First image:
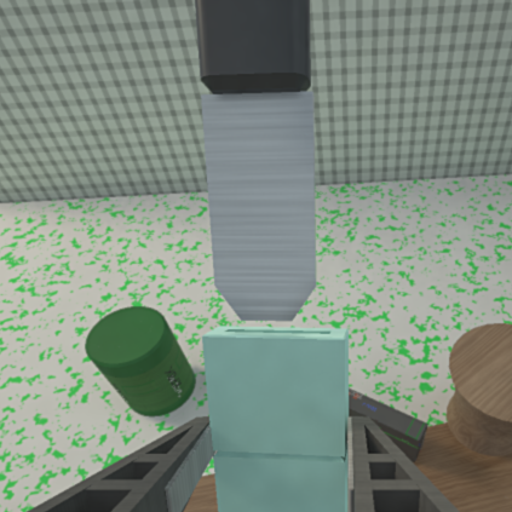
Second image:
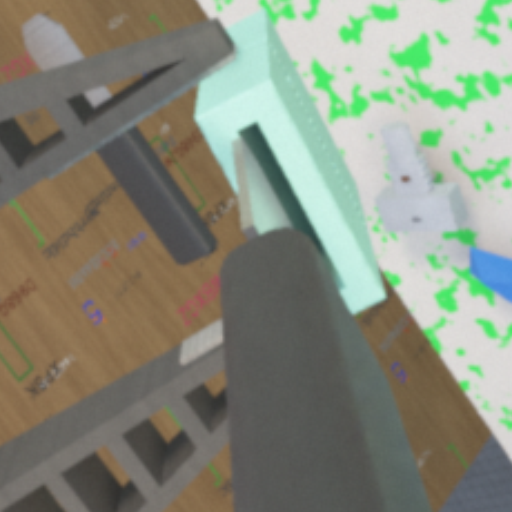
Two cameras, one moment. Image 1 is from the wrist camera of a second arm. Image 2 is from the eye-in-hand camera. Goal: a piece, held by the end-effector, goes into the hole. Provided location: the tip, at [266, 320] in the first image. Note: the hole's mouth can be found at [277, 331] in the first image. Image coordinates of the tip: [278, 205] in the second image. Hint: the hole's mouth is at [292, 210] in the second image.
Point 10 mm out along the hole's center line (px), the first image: [276, 288]
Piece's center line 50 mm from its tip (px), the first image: [256, 78]
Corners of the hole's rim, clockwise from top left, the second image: [236, 131], [257, 120], [346, 287], [326, 297]
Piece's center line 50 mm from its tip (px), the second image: [307, 340]
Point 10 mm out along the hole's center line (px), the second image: [294, 233]
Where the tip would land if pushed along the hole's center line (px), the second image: [277, 199]
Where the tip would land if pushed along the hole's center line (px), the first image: [267, 332]

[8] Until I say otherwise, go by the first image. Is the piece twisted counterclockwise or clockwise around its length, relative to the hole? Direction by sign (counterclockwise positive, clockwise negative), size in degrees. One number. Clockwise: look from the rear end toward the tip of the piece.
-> 0

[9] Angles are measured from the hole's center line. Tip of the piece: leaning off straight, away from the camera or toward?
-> Toward

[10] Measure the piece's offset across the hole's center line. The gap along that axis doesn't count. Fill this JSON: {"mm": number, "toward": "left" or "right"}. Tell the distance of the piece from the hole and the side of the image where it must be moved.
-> {"mm": 2, "toward": "right"}

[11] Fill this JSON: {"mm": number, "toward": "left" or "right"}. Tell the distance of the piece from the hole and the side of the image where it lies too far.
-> {"mm": 2, "toward": "left"}

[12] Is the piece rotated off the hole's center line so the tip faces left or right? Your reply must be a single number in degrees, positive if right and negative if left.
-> 0
